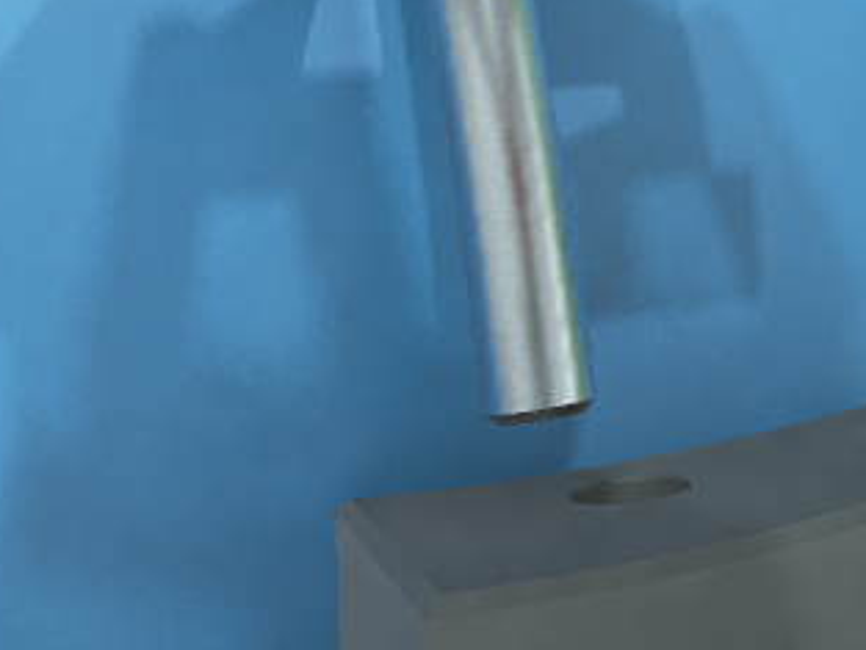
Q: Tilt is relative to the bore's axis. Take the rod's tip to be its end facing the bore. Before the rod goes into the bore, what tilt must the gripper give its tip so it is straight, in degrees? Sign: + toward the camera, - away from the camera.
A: -3.0°
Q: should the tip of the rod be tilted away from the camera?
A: yes
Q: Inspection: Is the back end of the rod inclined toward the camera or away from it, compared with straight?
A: The back end is inclined 3.0° away from the camera.
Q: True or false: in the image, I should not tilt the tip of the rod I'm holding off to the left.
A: False
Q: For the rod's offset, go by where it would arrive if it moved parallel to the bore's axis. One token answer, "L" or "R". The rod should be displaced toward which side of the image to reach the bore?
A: R
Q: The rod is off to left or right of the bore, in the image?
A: Left
